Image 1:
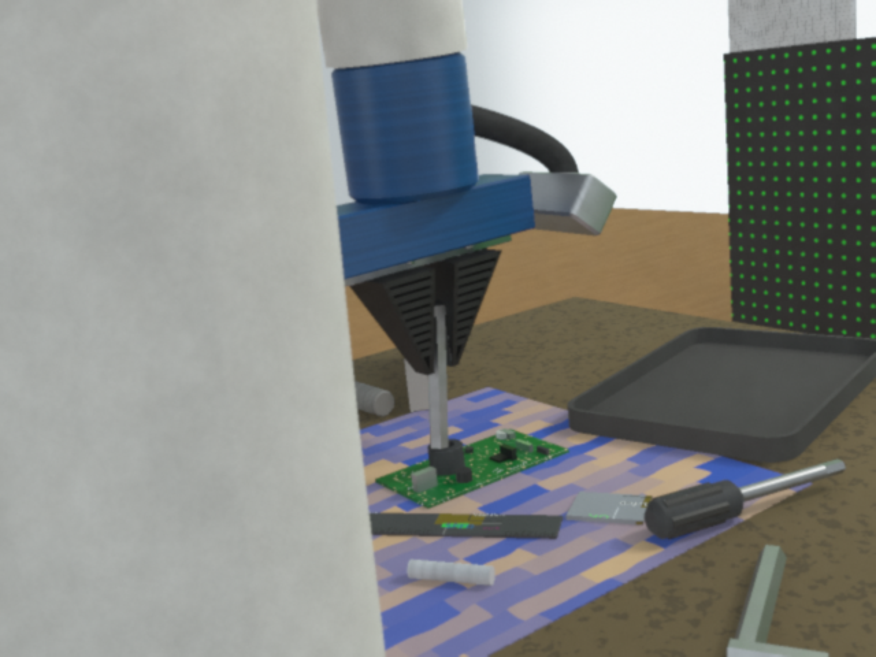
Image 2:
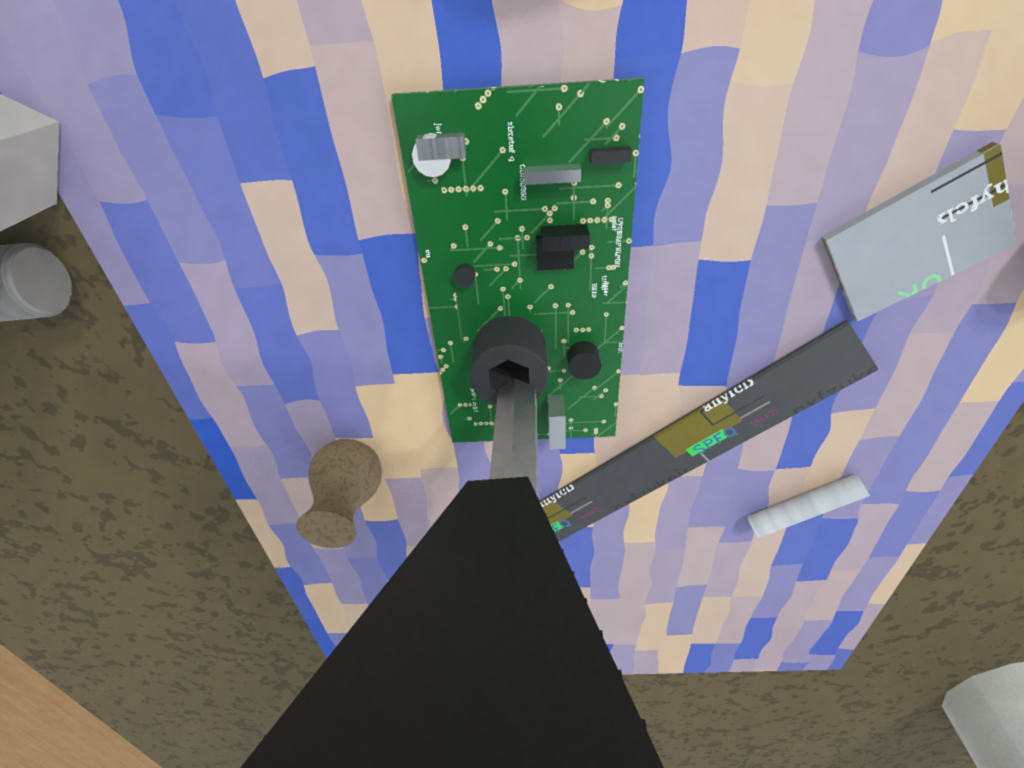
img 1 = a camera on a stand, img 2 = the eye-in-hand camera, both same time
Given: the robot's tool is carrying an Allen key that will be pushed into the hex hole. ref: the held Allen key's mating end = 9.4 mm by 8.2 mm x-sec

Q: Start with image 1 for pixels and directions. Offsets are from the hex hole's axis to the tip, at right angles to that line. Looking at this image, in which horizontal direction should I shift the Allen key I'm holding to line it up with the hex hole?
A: To the right.
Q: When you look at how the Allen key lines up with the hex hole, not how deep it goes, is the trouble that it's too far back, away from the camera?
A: No
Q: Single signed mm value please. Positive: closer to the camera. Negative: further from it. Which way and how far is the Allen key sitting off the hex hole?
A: 3.8
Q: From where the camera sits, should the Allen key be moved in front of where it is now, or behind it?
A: behind
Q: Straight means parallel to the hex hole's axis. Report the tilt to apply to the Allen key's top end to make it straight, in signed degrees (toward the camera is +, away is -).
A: +4°
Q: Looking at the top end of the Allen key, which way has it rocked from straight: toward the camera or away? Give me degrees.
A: Away from the camera, 4°
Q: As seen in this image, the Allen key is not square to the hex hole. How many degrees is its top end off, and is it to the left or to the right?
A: 5 degrees, to the right
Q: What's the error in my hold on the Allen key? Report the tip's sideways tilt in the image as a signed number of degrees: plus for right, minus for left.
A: -5°
